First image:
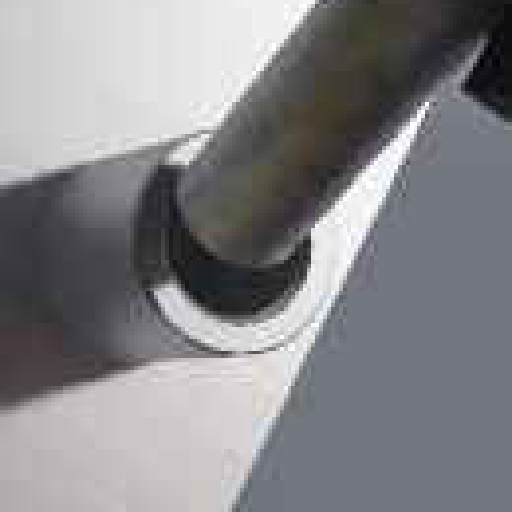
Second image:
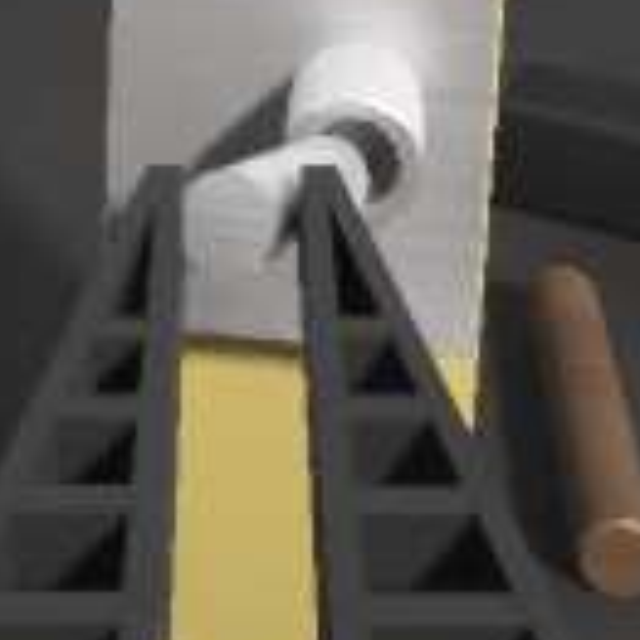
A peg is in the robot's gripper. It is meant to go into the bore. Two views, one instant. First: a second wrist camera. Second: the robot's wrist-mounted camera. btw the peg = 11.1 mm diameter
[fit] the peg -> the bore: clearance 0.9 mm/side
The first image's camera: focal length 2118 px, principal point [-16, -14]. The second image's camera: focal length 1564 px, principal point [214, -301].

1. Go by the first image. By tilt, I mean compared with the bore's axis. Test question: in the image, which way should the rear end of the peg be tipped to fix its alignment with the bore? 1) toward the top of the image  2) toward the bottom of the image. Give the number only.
2
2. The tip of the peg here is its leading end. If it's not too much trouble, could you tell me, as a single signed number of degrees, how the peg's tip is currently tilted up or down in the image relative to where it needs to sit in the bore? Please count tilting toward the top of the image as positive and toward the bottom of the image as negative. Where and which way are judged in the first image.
-23°
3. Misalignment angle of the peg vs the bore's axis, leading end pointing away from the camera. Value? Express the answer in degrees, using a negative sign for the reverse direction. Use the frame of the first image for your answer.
-4
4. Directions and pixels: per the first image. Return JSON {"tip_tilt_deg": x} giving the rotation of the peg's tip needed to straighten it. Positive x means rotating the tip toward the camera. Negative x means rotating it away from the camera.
{"tip_tilt_deg": -4}
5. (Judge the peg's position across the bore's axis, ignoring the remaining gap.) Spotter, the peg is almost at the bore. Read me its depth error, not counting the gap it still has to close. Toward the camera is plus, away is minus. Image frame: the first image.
+2.0 mm
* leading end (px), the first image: [239, 208]
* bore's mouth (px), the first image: [237, 240]
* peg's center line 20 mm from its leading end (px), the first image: [347, 80]
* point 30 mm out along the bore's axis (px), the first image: [432, 206]
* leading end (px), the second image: [327, 178]
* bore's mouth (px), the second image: [352, 166]
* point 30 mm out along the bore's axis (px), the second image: [346, 283]
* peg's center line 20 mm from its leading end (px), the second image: [288, 195]
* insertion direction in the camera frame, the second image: [0.11, -0.17, 0.98]
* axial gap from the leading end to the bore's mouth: 5.1 mm
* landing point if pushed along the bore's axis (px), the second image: [328, 160]
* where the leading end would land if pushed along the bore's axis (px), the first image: [211, 213]
